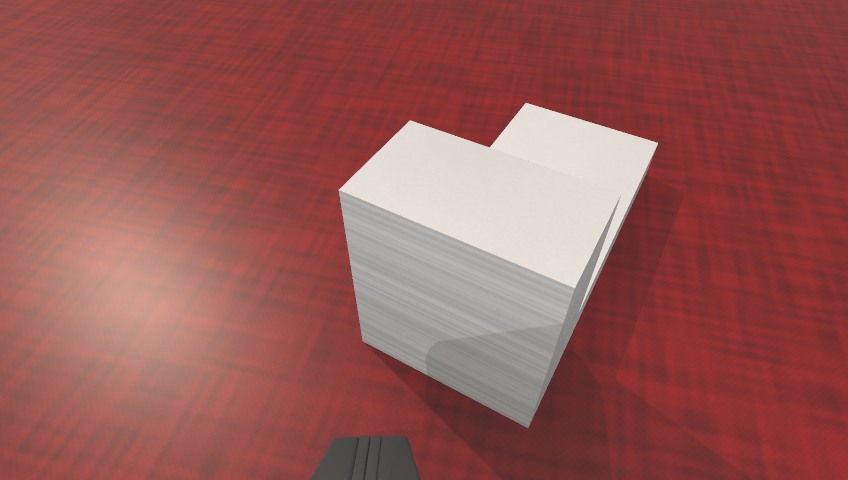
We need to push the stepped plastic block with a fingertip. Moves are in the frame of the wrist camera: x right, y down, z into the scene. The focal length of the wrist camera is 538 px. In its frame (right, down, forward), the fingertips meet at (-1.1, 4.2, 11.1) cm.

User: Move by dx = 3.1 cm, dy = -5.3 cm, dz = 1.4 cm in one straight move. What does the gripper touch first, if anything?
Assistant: The stepped plastic block

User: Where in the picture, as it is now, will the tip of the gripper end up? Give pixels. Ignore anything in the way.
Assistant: (508, 195)

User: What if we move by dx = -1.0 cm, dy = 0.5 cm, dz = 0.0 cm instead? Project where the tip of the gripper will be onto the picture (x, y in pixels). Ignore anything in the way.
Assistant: (322, 471)
